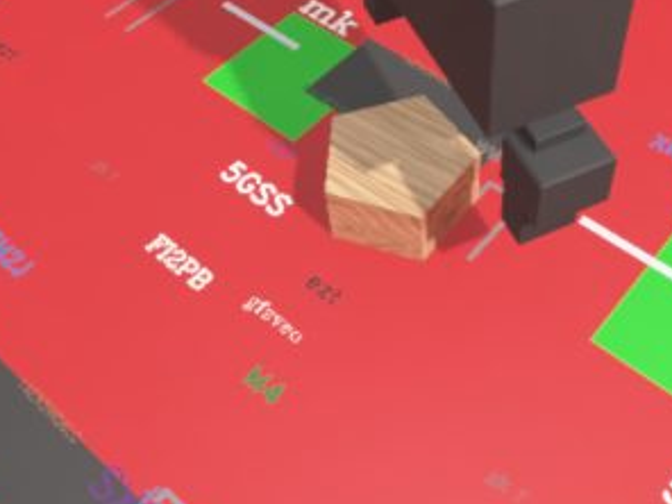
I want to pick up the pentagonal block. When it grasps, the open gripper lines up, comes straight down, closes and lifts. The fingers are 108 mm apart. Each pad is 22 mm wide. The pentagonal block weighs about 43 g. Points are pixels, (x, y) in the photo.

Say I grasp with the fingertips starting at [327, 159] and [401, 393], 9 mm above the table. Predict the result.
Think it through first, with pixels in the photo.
Way in: a finger hits the pentagonal block at [332, 124].
Answer: A finger hits the pentagonal block on the way in.
